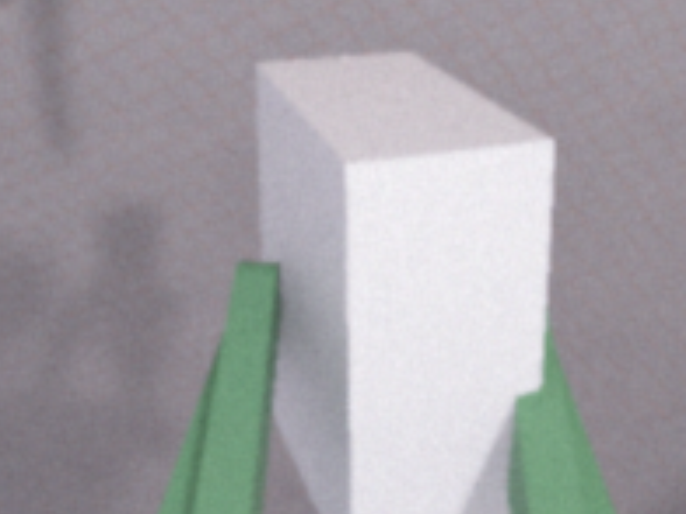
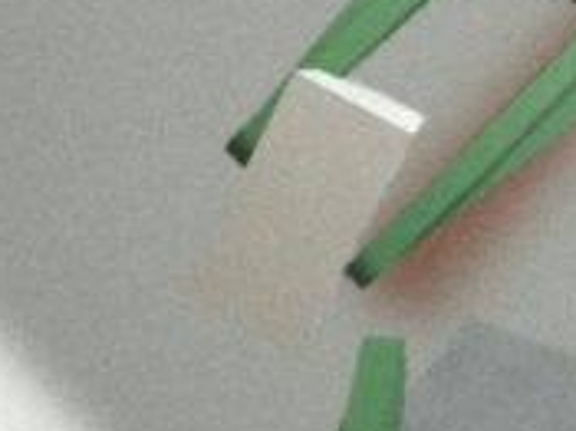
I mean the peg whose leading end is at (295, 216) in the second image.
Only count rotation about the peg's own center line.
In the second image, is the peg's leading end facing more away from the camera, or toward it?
toward
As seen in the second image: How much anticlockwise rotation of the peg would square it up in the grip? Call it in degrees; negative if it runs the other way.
-17.8
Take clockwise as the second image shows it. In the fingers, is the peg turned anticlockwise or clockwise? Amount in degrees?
anticlockwise, 17.8 degrees
